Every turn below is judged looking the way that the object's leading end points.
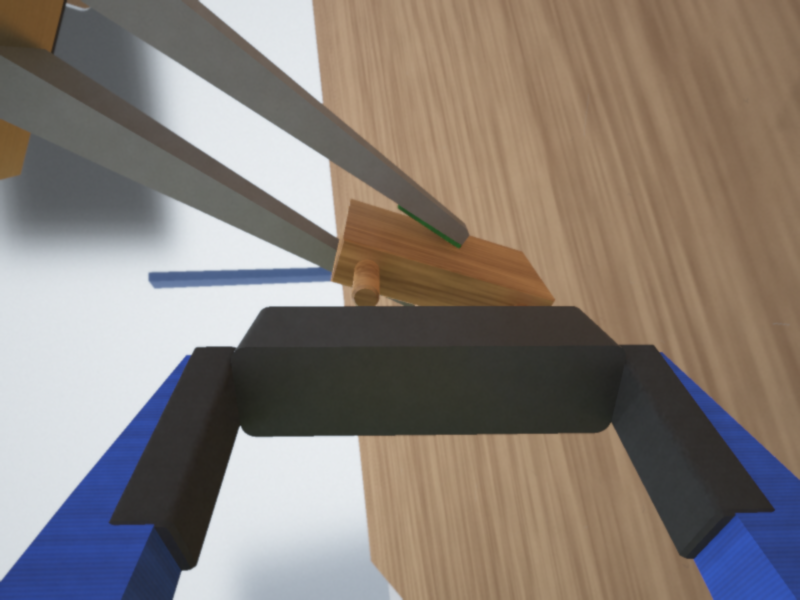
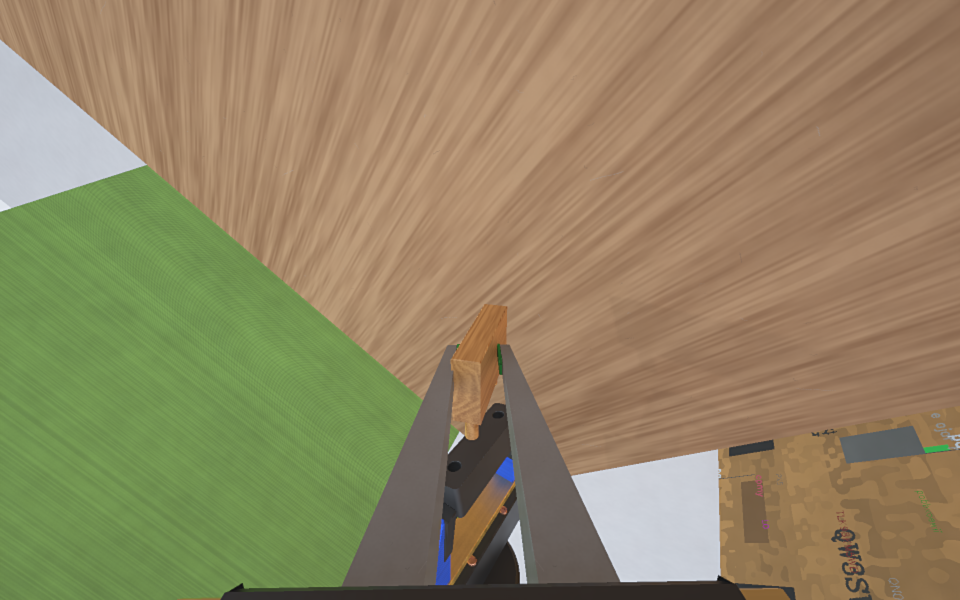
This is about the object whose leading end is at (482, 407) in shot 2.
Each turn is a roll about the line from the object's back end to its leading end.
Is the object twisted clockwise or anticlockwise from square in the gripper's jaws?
Clockwise
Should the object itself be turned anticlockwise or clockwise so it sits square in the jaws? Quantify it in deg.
15° anticlockwise
